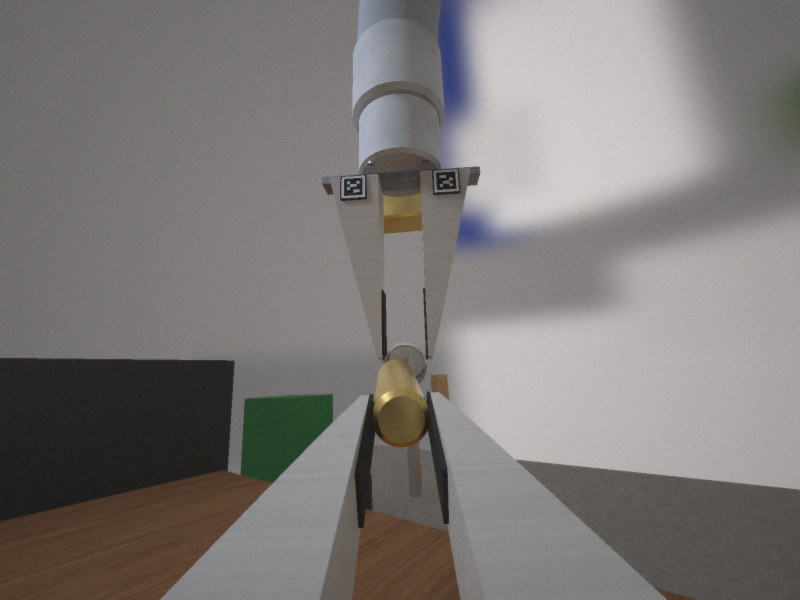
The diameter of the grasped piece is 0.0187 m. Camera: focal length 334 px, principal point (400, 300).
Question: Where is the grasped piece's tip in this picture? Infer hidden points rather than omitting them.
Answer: (395, 376)

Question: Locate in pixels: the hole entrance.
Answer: (404, 366)

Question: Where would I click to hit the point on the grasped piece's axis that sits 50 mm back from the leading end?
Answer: (399, 401)

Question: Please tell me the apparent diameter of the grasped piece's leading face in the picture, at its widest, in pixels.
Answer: 28 px

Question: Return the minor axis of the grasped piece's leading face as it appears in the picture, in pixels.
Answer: 28 px

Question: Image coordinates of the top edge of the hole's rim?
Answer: (404, 347)

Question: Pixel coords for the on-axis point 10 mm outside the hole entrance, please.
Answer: (403, 369)

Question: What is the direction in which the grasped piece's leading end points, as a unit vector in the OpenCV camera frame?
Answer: [-0.04, 0.04, 1.00]

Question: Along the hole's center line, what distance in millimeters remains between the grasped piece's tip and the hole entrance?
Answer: Unclear from nearly end-on: about 6 to 26 mm. A side view would settle it.

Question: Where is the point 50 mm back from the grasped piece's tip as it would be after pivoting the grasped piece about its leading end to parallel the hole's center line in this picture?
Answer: (385, 401)

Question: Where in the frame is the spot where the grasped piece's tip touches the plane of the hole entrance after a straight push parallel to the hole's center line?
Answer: (397, 372)

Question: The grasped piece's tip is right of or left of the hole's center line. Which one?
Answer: Left

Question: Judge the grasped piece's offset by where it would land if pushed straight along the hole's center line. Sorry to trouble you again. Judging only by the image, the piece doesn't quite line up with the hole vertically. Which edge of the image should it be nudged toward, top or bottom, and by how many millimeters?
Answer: Top, 3.3 mm

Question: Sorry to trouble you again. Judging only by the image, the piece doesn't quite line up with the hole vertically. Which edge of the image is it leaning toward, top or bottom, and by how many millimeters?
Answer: Bottom, 3.3 mm
